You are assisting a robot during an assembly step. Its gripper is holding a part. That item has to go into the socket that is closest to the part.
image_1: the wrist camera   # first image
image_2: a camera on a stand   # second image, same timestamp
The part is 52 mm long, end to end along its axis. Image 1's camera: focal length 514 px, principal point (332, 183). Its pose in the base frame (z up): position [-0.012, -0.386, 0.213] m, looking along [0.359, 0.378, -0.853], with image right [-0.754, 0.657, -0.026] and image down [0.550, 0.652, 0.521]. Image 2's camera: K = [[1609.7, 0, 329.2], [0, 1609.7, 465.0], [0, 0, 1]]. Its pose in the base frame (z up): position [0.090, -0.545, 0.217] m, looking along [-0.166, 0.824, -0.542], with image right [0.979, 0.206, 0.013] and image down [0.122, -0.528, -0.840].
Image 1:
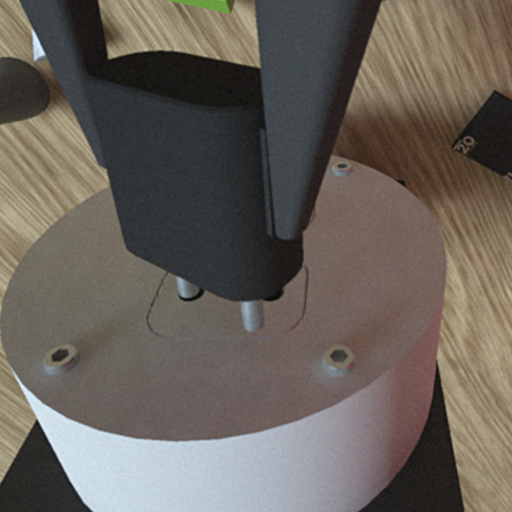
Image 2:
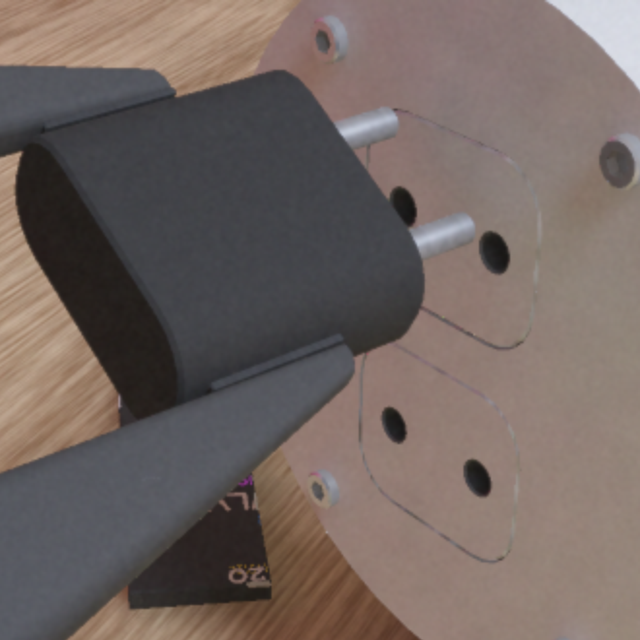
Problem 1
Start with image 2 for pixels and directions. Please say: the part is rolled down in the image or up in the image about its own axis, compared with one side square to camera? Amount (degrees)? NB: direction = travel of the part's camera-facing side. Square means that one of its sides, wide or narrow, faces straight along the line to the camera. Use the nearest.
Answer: 29 degrees up

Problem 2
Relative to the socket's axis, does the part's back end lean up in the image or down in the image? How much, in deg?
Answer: 1 degree down

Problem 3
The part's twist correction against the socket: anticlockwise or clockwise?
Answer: The twist correction is anticlockwise.

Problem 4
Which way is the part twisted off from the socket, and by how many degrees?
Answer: Clockwise, 31°

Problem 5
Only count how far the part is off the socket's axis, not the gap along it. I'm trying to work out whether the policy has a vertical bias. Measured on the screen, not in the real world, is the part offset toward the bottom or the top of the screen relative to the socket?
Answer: Top

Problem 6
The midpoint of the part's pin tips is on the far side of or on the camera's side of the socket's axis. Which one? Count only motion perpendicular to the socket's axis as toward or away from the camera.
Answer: camera's side

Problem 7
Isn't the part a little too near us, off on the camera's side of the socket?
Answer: Yes

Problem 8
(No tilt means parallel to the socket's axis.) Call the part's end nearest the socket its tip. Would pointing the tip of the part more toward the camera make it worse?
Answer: Yes
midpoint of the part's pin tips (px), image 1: (220, 308)
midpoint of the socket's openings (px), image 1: (231, 292)
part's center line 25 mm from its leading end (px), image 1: (206, 211)
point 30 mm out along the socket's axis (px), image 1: (212, 184)
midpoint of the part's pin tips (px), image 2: (428, 173)
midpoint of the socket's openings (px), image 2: (447, 229)
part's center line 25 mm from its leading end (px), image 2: (278, 223)
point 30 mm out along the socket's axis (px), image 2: (275, 287)
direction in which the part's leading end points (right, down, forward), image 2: [0.80, -0.35, 0.49]
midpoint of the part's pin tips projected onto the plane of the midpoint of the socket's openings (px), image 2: (450, 166)
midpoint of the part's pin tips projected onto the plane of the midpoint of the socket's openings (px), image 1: (223, 321)
